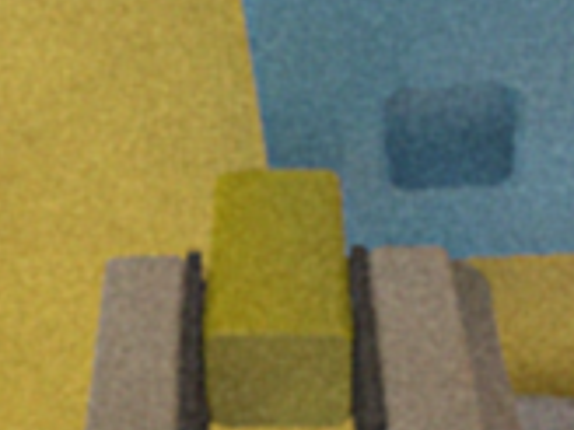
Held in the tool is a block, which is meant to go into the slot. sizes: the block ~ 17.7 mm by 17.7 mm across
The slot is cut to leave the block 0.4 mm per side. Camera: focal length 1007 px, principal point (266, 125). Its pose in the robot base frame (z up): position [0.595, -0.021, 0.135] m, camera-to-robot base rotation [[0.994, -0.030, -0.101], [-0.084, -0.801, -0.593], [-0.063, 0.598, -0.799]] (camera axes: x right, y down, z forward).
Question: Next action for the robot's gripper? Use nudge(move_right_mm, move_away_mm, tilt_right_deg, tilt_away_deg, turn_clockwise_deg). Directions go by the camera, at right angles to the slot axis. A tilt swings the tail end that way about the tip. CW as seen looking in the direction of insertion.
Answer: nudge(24.7, -5.7, -3, 1, -5)

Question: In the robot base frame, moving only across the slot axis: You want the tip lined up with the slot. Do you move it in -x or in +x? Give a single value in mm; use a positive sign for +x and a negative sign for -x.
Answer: 25

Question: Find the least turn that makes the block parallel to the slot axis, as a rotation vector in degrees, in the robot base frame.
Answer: [1, -3, 0]

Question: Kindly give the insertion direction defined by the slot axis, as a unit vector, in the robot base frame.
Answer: [0.00, 0.00, -1.00]

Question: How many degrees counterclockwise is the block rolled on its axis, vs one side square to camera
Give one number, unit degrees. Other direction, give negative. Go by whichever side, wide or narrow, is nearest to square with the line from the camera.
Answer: 1

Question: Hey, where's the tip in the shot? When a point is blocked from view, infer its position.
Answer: (278, 216)

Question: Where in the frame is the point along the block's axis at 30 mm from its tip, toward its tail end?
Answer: (279, 381)

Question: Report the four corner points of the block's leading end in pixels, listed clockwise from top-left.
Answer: (216, 171), (337, 169), (336, 258), (223, 260)

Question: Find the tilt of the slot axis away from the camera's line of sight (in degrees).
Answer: 38°

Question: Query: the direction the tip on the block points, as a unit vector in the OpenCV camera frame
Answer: [0.01, -0.58, 0.81]

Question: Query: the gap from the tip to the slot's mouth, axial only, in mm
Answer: 9 mm

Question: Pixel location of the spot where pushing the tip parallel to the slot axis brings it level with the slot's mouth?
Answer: (281, 177)
